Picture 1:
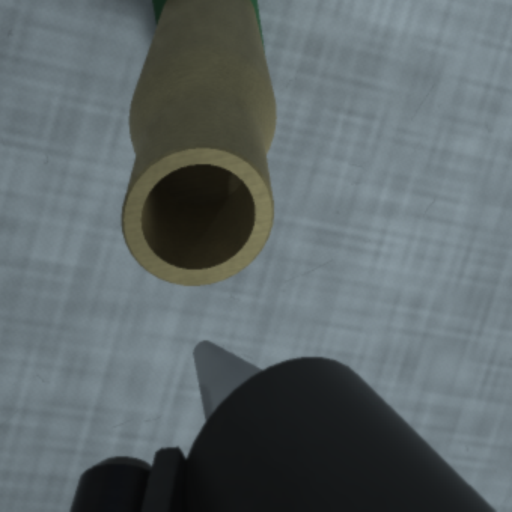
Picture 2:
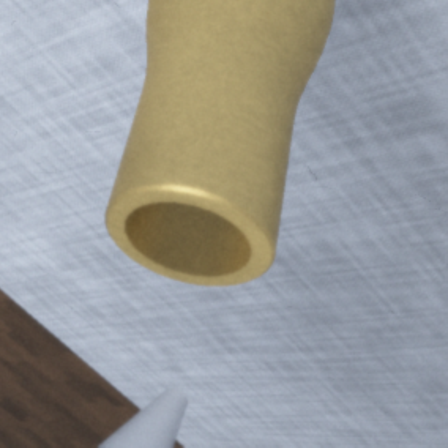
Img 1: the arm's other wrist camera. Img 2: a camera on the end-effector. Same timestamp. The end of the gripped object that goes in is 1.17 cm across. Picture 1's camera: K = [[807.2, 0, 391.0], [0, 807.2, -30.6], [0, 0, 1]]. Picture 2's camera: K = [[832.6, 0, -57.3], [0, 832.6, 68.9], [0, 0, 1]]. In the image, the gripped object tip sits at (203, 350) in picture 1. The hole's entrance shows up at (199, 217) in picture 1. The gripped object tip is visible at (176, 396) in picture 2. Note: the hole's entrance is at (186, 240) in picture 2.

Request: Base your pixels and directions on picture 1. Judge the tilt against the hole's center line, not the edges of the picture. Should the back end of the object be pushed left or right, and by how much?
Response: Left, 19°
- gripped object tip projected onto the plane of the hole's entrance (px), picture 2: (212, 222)
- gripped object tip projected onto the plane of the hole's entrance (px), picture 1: (205, 256)
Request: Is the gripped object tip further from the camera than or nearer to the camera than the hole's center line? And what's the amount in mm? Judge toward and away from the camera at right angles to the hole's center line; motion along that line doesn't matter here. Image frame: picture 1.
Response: 6 mm further
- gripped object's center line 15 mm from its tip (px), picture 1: (253, 421)
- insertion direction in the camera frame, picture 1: [-0.21, -0.14, 0.97]
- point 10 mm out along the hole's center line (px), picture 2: (170, 310)
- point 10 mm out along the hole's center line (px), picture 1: (197, 251)
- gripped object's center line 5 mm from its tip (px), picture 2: (152, 433)
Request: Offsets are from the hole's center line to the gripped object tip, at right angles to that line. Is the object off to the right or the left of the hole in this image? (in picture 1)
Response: The right
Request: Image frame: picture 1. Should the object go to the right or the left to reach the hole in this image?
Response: The left
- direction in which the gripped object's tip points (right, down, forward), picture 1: [-0.52, -0.06, 0.85]
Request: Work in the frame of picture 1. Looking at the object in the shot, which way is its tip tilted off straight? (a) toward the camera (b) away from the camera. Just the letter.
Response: b
